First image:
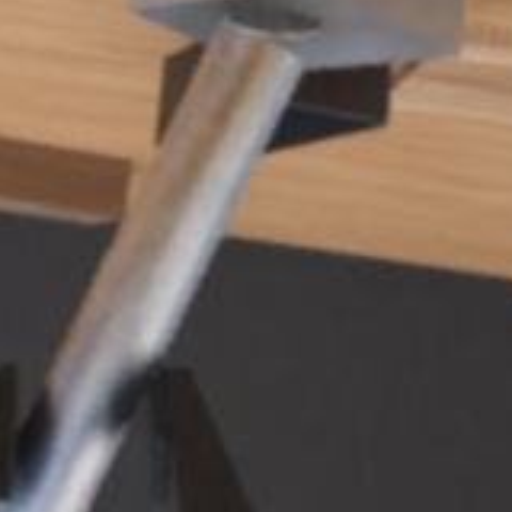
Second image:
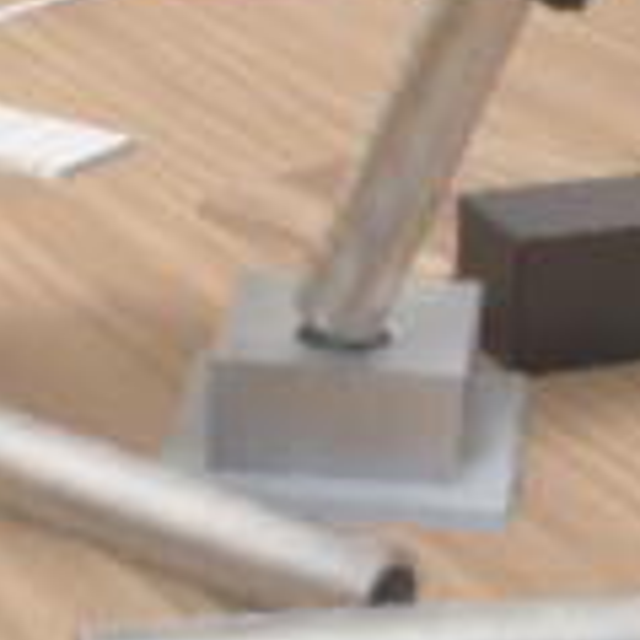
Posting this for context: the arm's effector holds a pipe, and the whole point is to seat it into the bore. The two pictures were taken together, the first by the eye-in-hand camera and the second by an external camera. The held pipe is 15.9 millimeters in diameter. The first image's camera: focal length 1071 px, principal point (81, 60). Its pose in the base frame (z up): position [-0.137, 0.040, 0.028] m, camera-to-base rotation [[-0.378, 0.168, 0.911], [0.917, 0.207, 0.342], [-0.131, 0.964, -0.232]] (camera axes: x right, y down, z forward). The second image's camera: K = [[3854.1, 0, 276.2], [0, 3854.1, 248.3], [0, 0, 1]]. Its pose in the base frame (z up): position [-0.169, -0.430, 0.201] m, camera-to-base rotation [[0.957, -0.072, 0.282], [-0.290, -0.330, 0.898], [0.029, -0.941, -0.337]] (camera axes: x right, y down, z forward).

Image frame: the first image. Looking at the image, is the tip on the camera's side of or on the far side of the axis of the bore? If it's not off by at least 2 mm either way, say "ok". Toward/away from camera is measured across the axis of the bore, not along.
camera's side

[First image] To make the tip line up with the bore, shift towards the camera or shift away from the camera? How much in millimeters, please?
4 mm away

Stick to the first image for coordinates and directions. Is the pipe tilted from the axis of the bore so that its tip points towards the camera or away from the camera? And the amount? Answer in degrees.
7° towards

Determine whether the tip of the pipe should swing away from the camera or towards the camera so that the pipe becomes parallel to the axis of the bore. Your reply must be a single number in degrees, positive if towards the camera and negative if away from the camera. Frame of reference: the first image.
-7

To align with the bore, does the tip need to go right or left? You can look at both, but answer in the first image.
right

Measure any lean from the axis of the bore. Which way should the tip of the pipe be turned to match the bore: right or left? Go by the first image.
Left

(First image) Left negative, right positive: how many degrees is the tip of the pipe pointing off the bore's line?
20°

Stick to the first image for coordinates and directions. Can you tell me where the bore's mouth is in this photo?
(273, 23)

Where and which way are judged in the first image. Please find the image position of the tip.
(261, 44)

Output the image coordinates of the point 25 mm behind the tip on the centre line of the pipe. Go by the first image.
(197, 177)

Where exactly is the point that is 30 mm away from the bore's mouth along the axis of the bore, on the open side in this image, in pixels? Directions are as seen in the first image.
(257, 194)

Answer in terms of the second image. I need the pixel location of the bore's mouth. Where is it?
(345, 333)

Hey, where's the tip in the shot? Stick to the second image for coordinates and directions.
(336, 312)

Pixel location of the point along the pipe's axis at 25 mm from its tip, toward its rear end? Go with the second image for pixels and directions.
(393, 186)

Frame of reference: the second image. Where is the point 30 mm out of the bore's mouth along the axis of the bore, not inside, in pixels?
(351, 160)

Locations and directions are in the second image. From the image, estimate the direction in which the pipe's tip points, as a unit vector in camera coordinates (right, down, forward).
[-0.36, 0.82, 0.45]

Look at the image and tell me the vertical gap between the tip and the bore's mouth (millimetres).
5

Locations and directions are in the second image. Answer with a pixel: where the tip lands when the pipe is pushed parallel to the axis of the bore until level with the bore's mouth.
(335, 342)

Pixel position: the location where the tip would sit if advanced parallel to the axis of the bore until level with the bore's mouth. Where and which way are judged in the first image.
(264, 15)

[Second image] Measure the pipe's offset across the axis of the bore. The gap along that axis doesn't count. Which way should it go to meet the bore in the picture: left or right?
Right

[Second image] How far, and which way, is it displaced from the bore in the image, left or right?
2 mm left
